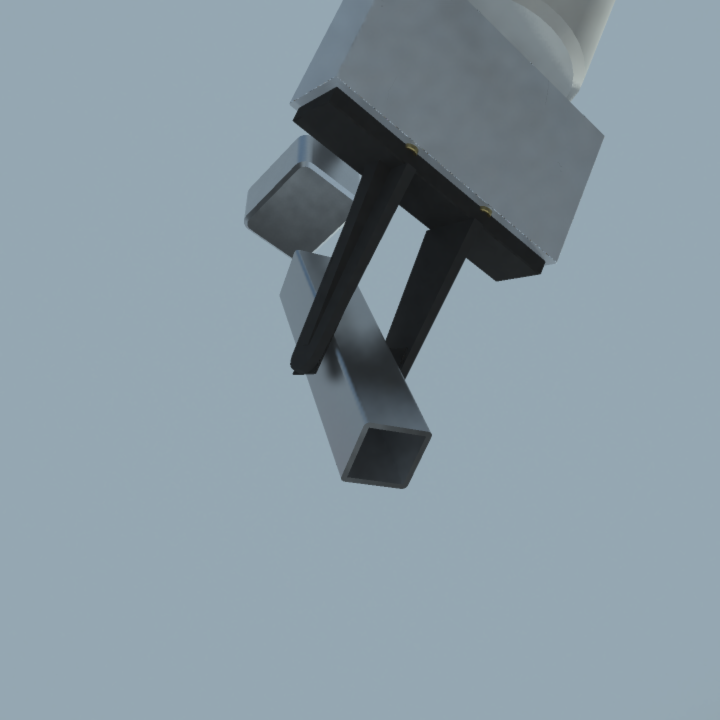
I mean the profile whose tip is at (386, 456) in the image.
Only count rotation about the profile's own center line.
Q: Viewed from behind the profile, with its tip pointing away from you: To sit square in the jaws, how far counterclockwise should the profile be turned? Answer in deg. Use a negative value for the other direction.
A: 21
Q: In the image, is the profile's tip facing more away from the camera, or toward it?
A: Toward
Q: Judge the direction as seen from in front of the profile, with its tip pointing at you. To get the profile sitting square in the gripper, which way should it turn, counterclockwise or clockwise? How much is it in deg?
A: Clockwise, 21°
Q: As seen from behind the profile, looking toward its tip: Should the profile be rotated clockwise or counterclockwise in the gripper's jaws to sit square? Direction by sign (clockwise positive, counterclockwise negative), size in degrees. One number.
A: -21
